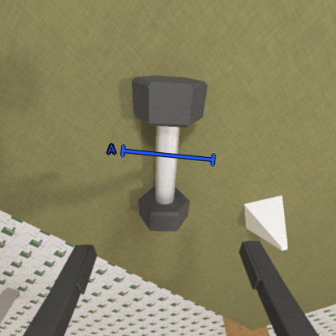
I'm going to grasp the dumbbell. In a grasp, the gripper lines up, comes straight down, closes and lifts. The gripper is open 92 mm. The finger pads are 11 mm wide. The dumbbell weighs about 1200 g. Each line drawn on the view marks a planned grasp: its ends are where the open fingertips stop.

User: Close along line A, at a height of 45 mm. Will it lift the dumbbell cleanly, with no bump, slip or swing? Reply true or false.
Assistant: false
